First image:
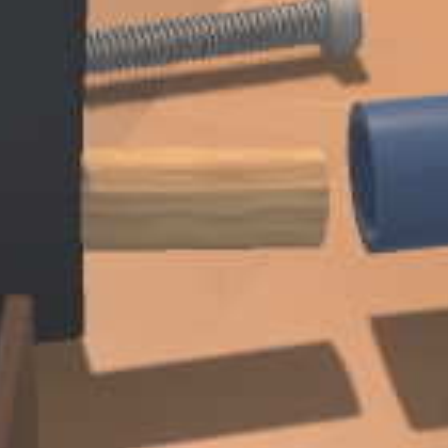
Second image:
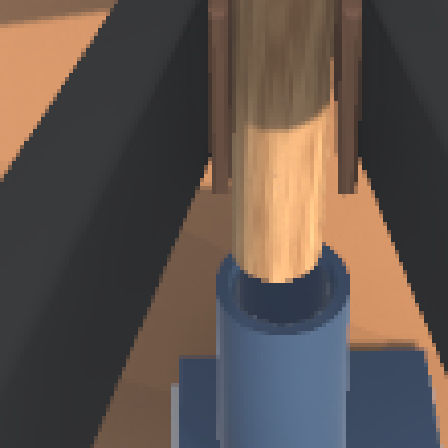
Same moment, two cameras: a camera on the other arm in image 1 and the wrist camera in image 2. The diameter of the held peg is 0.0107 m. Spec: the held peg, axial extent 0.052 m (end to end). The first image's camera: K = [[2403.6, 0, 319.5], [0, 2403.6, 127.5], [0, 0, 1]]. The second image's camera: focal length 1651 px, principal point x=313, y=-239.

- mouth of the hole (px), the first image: x=363, y=178

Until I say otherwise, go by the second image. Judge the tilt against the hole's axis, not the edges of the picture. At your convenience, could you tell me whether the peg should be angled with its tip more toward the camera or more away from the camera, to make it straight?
Toward

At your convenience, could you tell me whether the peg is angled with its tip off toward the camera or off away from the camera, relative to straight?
Away
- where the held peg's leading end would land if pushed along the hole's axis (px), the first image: x=364, y=191
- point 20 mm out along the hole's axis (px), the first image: x=175, y=197
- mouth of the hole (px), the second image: x=282, y=282
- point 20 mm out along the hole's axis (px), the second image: x=283, y=156
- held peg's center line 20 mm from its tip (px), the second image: x=280, y=128
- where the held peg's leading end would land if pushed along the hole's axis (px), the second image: x=276, y=274
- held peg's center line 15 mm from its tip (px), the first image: x=177, y=198

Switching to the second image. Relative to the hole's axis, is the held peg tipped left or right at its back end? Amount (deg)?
1° right

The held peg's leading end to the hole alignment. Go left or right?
right

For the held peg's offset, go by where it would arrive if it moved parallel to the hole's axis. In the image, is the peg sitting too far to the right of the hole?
No
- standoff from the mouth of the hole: 4.9 mm
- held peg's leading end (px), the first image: x=318, y=196
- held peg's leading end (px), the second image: x=276, y=245

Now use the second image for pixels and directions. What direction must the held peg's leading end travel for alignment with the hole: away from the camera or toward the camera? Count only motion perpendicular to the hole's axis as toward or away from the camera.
toward

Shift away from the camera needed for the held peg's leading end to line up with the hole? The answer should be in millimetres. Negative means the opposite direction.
-1.2
